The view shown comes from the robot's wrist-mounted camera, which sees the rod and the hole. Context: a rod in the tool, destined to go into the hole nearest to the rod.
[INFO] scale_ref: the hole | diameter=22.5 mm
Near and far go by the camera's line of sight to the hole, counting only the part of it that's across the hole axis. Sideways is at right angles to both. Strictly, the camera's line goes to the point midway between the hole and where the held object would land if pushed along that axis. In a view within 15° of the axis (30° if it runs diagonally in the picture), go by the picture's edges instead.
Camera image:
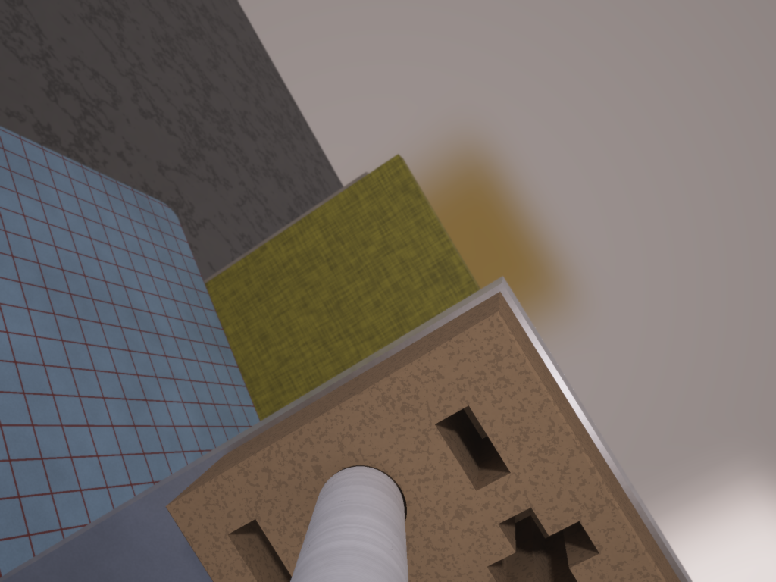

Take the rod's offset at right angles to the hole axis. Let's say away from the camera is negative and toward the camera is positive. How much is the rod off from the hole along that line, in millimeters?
+0.9 mm
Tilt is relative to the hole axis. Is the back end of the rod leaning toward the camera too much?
Yes
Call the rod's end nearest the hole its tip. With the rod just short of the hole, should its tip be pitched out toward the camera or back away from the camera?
Out toward the camera
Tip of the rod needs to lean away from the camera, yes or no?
No
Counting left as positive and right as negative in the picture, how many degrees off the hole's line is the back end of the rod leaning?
-6.5°
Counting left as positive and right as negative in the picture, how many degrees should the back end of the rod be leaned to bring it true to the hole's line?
6.5°
